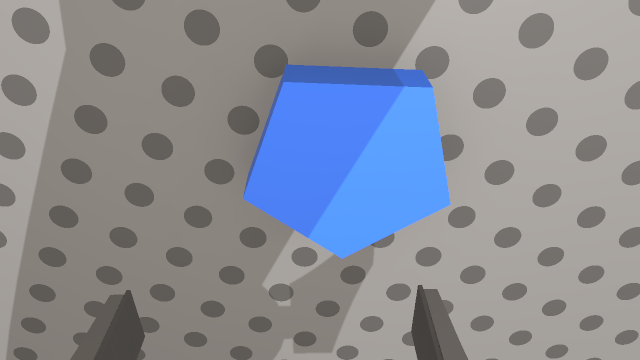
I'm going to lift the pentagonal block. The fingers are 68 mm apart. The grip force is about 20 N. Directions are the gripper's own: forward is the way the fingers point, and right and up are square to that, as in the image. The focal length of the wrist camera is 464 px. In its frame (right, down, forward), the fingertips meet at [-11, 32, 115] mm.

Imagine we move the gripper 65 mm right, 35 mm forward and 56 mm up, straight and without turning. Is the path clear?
No.

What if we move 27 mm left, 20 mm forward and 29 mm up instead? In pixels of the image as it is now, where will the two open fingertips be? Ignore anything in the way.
[29, 172] and [304, 167]

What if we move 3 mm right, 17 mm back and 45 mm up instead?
[67, 201] and [481, 194]
